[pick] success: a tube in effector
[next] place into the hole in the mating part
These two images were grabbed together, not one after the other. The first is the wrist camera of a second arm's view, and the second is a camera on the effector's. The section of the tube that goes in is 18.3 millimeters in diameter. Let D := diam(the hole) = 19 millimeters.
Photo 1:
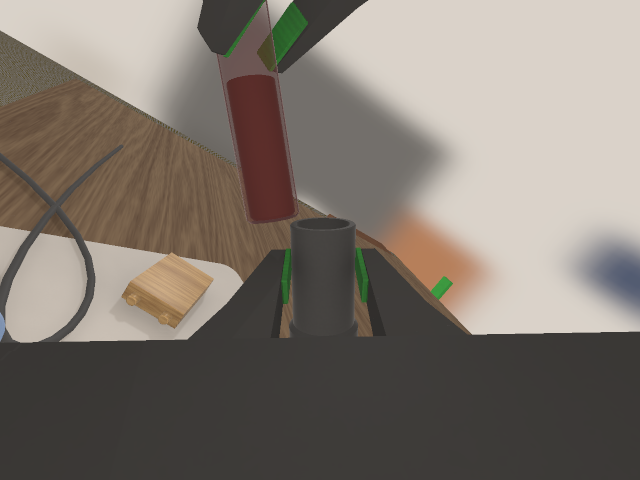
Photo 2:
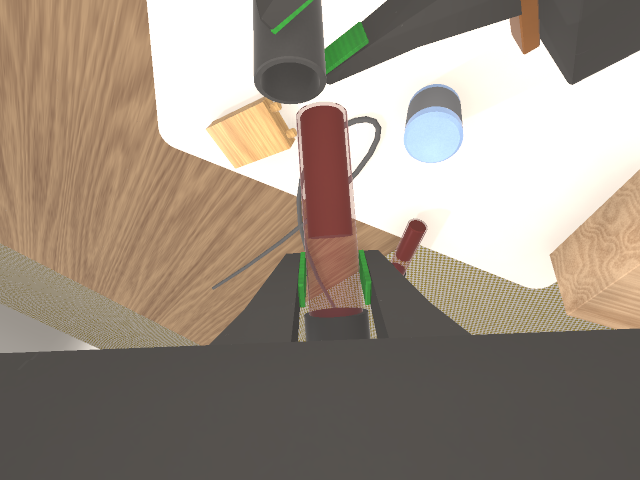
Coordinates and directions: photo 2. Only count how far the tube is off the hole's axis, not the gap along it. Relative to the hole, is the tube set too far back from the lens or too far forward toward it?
Too far back from the lens, 13.9 mm.
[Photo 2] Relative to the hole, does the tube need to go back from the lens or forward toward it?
Forward toward the lens, 13.9 mm.
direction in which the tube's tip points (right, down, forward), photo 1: [0.14, 0.97, 0.18]
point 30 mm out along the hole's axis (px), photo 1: [322, 133]
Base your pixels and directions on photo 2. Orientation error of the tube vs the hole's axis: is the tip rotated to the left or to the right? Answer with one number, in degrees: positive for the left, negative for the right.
1.2
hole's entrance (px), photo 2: [290, 83]
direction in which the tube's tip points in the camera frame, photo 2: [-0.07, -0.99, 0.07]
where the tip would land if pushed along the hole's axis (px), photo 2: [321, 107]
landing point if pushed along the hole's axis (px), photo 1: [273, 224]
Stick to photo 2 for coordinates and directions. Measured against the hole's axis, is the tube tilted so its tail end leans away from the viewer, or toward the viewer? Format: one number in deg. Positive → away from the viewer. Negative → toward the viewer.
8.3
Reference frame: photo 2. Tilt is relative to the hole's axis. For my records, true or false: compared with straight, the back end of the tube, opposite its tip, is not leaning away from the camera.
False
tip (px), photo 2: [321, 112]
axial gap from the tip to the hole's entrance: 1.8 mm
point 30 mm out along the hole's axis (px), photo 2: [293, 171]
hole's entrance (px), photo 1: [322, 223]
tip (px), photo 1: [273, 219]
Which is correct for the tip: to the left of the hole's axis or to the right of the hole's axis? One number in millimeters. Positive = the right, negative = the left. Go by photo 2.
9.9
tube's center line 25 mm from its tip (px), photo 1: [261, 145]
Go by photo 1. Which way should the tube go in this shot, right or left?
It should go right.
